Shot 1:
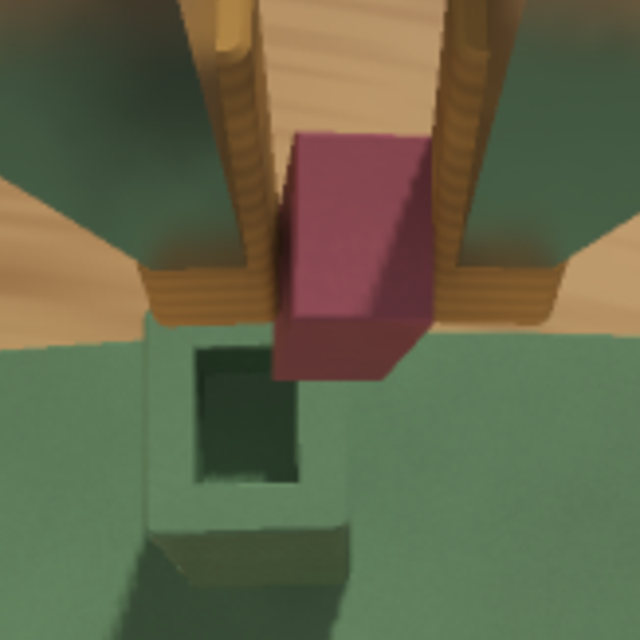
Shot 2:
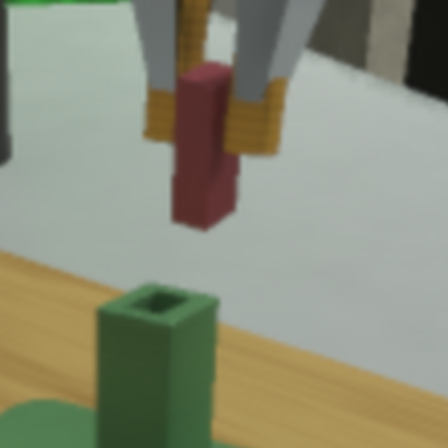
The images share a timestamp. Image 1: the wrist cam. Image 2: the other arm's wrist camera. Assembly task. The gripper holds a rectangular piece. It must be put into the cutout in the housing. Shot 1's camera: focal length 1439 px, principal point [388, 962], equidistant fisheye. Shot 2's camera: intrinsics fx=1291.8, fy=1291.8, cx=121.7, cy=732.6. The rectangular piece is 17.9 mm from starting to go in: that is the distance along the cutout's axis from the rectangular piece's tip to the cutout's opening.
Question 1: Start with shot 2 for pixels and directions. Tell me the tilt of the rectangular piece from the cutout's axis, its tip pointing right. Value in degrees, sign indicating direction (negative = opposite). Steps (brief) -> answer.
Tip at [203, 217]
20 mm back along its center line: [209, 117]
If it were straight, that would be at [208, 112]
The difference has a component of 1.1 px right
At about 5.05 px/mm, that's 1.1 / 5.05 = 0.2 mm
Its back end leans asin(0.2 / 20) = 1° that way, so its tip points left
Final answer: -1
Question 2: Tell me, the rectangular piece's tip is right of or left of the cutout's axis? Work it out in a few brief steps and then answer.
Tip at [203, 217], cutout at [158, 302]
Gap along the axis ≈ 17.9 mm
Pushed straight in, it lands at [199, 303]
Its miss has a component of 41.5 px right
Scale that way ≈ 4.62 px/mm
Offset = 41.5 / 4.62 = 9.0 mm
Final answer: right
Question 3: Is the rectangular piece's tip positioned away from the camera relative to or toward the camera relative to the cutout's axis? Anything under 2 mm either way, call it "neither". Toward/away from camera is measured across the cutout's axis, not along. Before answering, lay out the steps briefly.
Shot 2: tip at [203, 217], cutout at [158, 302]
Shot 1: tip at [327, 306], cutout at [245, 414]
Let g be the gap along the axis, d the offset away from shot 2's camera, and s the offset to the right in shot 2
s ≈ 9.0 mm
In shot 2 it looks 17.0 mm out along the axis: 0.95 g + 0.3 d = 17.0
In shot 1 it looks 6.6 mm out along the axis: 0.26 g + 0.93 d + 0.25 s = 6.6
Solving: g = 18.0 mm, d = -0.4 mm
Final answer: neither
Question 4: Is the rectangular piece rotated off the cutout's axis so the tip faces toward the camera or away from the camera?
away
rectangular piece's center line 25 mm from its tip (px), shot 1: [359, 237]
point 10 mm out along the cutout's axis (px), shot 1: [236, 386]
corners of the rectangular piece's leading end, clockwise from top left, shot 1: [273, 233], [381, 235], [381, 381], [272, 380]
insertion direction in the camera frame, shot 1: [-0.03, -0.13, 0.99]
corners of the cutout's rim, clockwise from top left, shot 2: [123, 306], [155, 290], [192, 298], [160, 314]
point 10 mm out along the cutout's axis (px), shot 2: [159, 254]
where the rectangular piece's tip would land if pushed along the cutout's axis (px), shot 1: [330, 367]
